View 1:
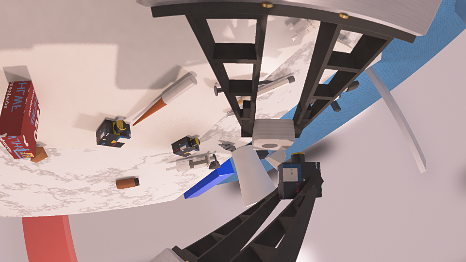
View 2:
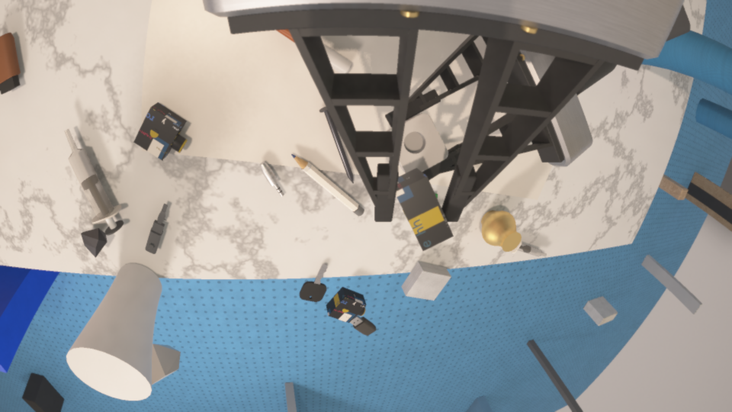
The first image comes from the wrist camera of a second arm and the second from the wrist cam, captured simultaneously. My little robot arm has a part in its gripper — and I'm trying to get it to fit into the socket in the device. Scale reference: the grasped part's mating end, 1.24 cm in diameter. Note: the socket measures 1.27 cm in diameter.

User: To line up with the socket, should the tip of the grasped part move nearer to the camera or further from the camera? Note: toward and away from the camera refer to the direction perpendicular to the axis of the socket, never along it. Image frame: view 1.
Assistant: nearer

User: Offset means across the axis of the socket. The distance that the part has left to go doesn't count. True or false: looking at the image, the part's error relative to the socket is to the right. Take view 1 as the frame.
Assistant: True

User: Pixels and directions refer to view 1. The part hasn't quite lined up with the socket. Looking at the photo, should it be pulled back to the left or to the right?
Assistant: It should be pulled back to the left.

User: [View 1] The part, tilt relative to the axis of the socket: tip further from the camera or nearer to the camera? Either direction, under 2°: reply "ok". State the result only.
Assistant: ok
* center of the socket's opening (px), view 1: [269, 145]
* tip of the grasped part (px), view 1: [297, 154]
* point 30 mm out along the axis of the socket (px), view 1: [270, 185]
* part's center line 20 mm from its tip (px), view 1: [299, 177]
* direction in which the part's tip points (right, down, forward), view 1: [0.01, -0.93, 0.35]
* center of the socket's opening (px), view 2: [414, 142]
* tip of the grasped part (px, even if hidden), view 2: [412, 197]
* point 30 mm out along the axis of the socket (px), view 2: [424, 146]
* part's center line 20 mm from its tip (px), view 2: [418, 205]
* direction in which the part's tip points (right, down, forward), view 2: [-0.03, -0.23, 0.97]
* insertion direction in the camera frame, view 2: [-0.03, -0.23, 0.97]
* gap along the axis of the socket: 2.4 mm
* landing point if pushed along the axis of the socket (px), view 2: [412, 196]
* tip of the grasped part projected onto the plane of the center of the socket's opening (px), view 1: [297, 151]
